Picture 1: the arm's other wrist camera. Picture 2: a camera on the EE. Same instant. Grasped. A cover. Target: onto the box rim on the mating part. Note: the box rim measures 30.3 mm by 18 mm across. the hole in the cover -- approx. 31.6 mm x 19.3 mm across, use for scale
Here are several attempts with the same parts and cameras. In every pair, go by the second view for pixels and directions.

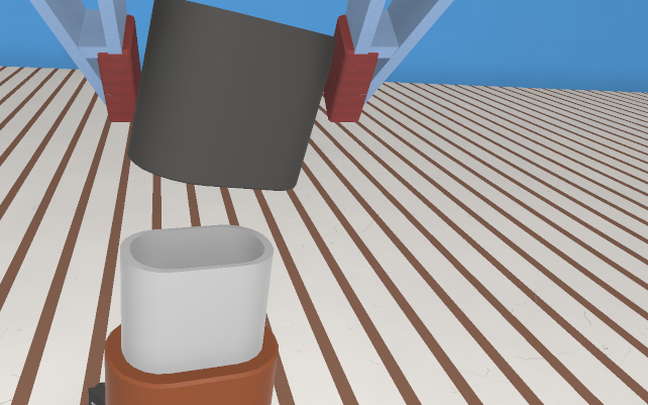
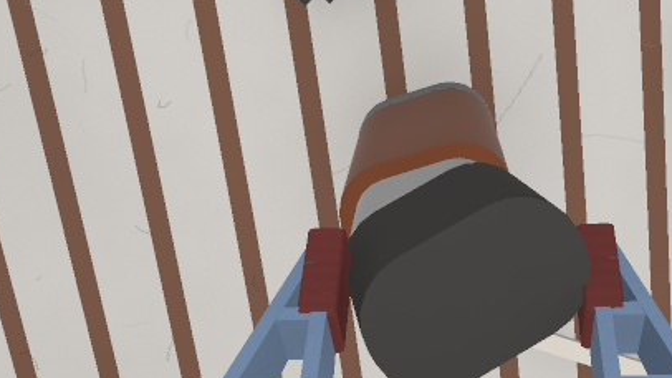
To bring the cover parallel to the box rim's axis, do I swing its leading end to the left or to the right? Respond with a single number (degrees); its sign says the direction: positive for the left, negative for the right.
-9
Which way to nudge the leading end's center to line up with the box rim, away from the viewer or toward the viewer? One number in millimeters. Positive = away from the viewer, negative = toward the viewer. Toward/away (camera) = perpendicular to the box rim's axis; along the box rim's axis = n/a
5
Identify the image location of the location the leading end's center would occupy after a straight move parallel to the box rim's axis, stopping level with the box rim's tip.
(440, 218)

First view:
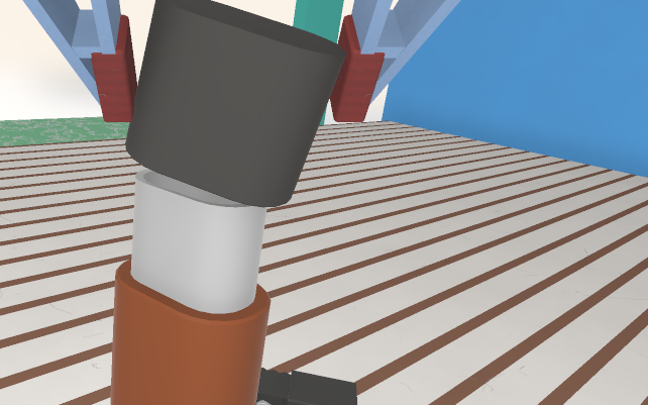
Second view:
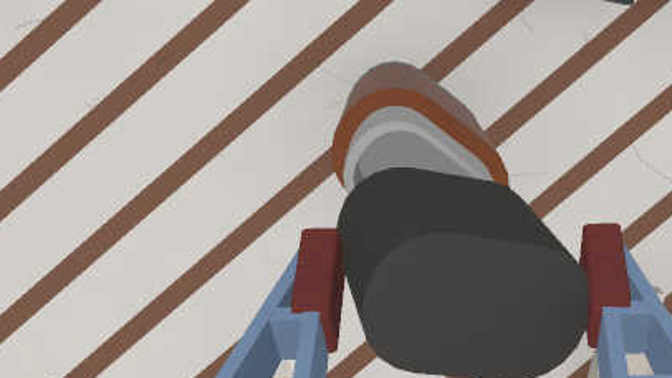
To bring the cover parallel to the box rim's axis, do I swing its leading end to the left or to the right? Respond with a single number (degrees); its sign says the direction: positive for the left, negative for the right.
-10
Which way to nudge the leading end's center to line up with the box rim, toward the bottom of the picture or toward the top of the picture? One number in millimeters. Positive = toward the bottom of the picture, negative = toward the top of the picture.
-6
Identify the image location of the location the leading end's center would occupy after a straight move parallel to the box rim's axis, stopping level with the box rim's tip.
(435, 226)

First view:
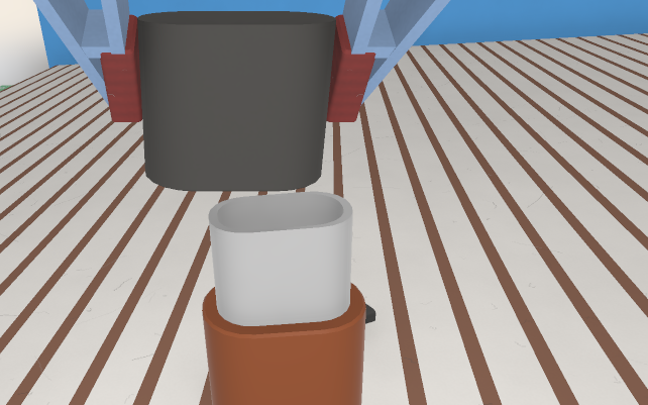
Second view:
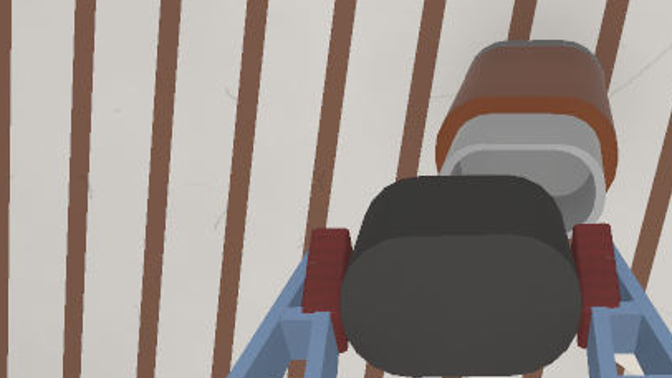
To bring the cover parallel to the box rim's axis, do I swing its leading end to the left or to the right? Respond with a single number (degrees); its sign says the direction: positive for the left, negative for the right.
-5
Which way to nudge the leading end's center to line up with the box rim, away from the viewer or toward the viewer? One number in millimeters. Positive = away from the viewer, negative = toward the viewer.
-6
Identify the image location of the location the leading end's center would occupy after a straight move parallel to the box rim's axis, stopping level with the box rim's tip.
(469, 213)
